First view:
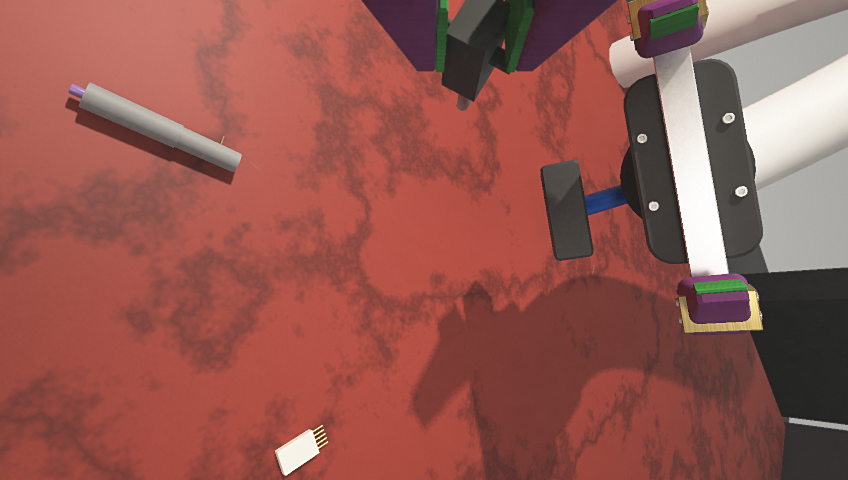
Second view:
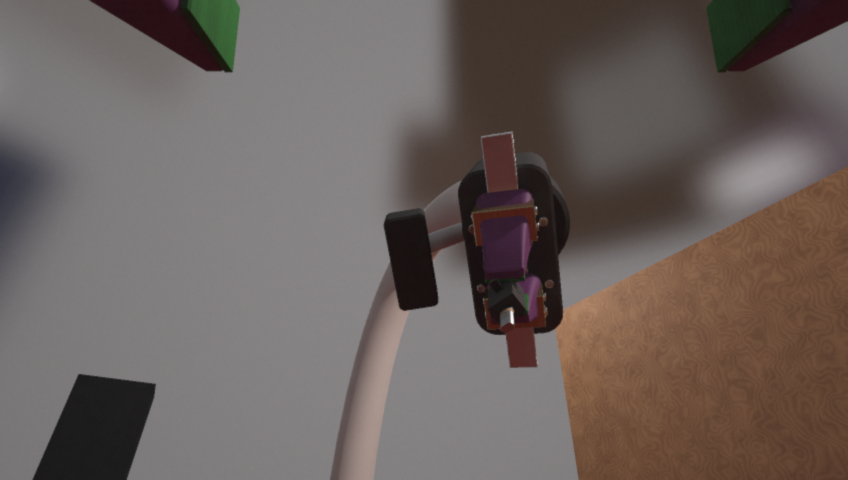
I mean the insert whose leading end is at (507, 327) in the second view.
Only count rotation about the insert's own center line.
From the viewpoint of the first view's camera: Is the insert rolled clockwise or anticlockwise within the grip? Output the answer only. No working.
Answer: Clockwise

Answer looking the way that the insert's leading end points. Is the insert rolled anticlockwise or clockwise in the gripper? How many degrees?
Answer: Clockwise, 30°

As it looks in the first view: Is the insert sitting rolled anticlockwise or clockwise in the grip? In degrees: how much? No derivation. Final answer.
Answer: Clockwise, 30°
